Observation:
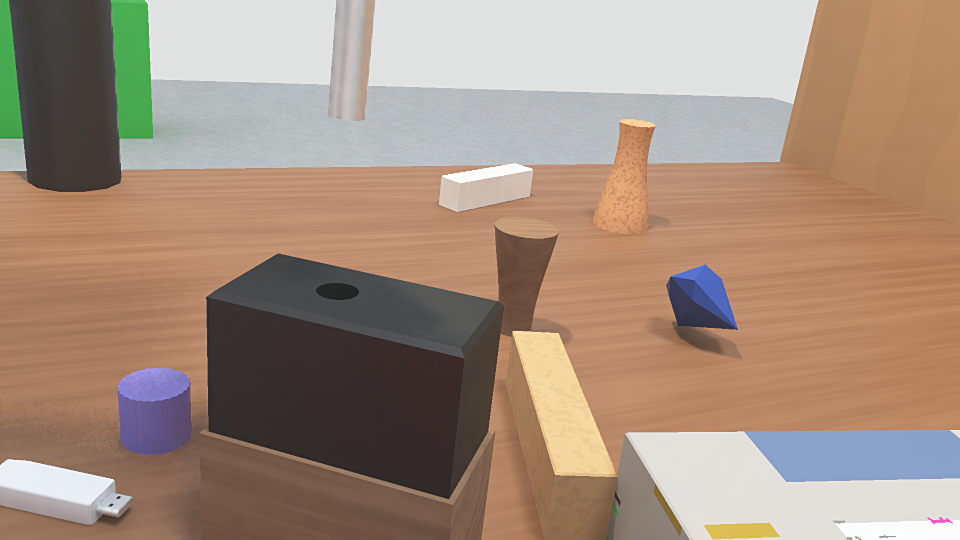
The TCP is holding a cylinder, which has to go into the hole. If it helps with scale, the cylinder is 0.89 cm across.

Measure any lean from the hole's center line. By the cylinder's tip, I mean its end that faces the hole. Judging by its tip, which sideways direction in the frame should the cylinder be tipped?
Right
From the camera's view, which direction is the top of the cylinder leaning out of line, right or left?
Right
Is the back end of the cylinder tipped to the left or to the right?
right
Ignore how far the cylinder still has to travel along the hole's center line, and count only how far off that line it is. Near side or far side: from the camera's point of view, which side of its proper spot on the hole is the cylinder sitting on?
Far side
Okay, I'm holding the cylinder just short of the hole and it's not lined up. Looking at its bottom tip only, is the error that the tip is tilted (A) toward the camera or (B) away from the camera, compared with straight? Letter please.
A
